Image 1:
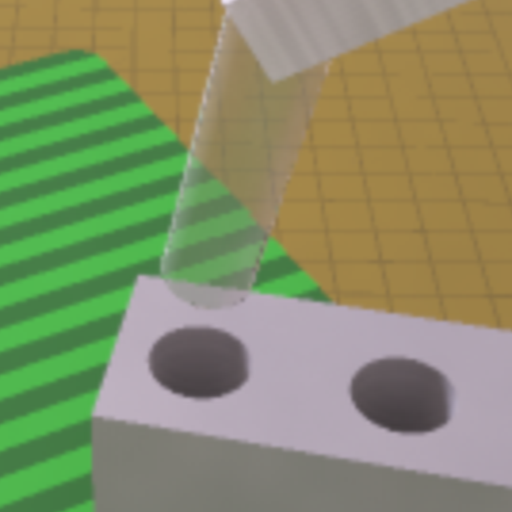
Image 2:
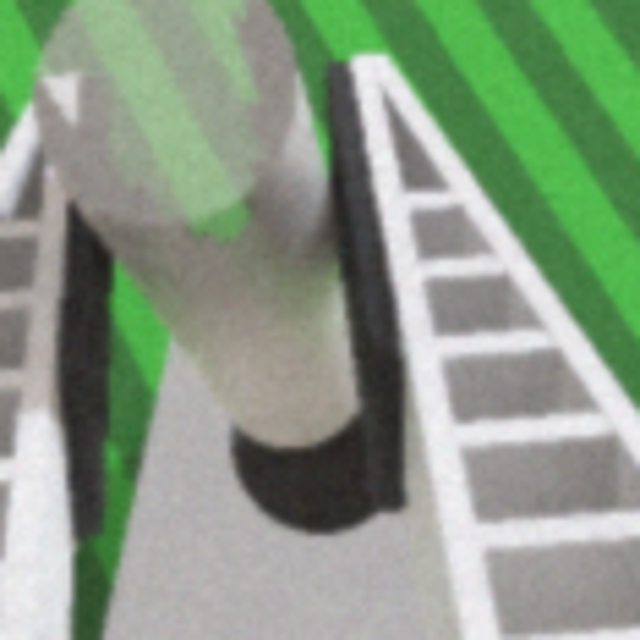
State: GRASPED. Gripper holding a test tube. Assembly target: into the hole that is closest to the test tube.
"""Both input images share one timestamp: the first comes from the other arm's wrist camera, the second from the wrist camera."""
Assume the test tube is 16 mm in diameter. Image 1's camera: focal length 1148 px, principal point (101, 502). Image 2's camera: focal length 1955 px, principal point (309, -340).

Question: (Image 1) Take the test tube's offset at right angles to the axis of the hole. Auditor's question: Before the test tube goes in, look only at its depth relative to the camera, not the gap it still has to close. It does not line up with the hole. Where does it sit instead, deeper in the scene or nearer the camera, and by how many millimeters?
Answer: Nearer the camera, 3.3 mm
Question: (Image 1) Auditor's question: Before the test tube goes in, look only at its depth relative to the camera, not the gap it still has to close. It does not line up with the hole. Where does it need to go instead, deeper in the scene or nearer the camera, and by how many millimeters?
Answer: Deeper in the scene, 3.3 mm
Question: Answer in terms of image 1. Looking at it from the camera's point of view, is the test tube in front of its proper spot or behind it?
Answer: front
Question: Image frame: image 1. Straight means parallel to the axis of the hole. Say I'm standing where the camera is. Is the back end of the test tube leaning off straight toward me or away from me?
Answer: Toward
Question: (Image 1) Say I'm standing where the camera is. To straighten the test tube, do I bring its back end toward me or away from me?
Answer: Away
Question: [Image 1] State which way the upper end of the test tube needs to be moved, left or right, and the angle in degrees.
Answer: Left, 9 degrees
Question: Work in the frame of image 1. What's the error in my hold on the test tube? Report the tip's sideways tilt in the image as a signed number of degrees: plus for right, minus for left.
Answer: -9°
